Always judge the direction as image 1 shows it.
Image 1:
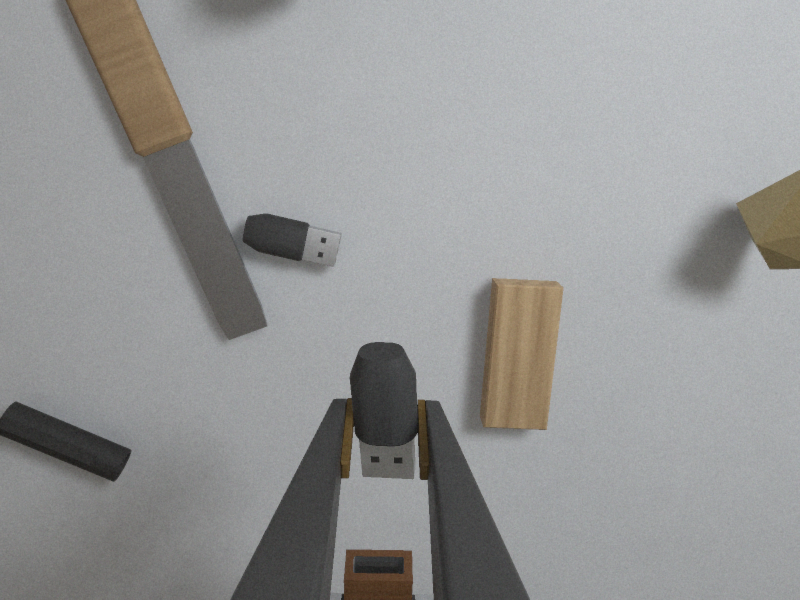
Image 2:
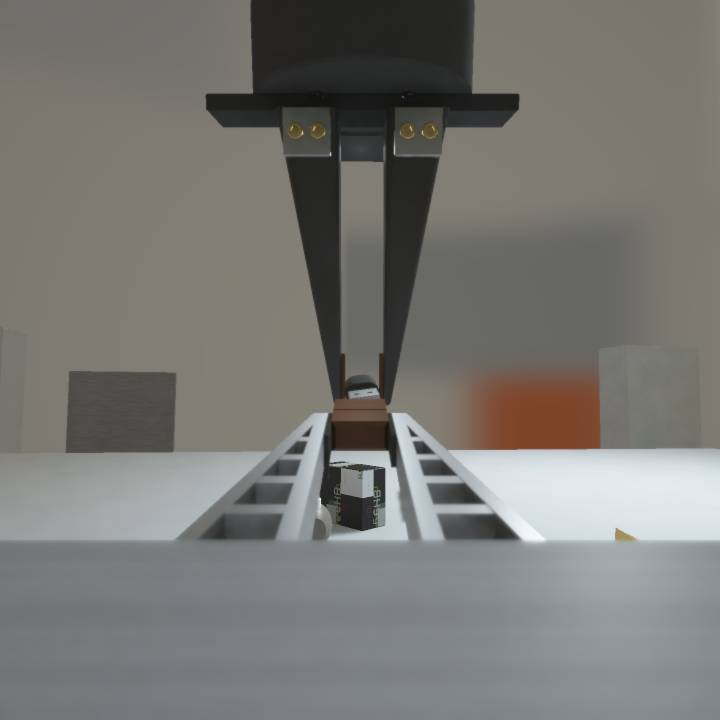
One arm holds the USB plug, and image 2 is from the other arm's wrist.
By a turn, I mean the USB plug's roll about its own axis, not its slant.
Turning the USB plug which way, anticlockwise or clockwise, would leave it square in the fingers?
anticlockwise

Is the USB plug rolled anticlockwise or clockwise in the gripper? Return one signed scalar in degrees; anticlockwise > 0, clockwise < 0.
-6.6
